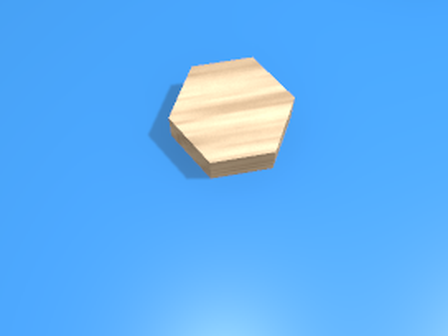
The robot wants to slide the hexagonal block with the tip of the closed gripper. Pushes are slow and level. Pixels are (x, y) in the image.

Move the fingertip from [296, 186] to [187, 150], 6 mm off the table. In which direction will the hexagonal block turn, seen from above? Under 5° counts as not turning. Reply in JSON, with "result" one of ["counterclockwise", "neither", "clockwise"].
{"result": "clockwise"}
